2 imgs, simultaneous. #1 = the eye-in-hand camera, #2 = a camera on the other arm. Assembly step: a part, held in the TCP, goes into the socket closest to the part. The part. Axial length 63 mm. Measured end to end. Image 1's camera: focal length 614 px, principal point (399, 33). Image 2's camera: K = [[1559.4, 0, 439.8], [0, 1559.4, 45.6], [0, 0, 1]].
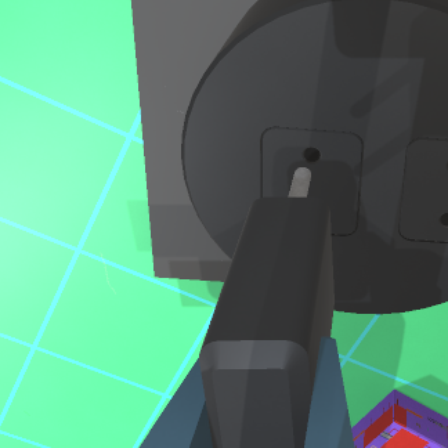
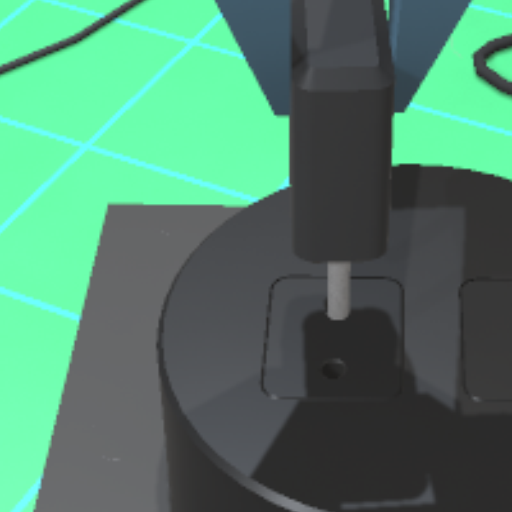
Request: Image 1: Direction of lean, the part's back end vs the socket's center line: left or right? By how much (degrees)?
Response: right, 1°
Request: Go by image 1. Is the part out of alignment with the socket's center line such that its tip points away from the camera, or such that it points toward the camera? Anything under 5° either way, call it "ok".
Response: ok
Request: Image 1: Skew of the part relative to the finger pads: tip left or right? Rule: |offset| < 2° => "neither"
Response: neither
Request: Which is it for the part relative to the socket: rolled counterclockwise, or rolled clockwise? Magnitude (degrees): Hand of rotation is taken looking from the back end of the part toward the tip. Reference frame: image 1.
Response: counterclockwise, 5°
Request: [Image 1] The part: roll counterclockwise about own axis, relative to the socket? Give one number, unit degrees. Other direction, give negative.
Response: +5
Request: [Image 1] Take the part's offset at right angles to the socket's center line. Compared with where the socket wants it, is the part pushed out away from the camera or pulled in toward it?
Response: Pulled in
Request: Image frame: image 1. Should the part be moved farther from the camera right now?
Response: Yes
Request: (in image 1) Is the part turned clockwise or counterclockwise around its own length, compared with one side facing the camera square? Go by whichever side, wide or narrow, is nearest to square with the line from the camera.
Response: counterclockwise
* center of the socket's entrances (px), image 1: (310, 183)
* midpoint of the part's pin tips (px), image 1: (305, 203)
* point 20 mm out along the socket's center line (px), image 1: (300, 230)
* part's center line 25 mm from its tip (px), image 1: (290, 271)
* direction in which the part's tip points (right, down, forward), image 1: [-0.01, -0.36, 0.93]
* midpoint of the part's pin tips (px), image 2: (335, 282)
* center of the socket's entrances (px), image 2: (334, 335)
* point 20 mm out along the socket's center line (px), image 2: (334, 263)
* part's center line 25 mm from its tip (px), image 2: (337, 186)
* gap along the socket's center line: 12 mm
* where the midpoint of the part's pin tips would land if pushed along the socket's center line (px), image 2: (335, 326)
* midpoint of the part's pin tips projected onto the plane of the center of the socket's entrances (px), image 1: (311, 176)
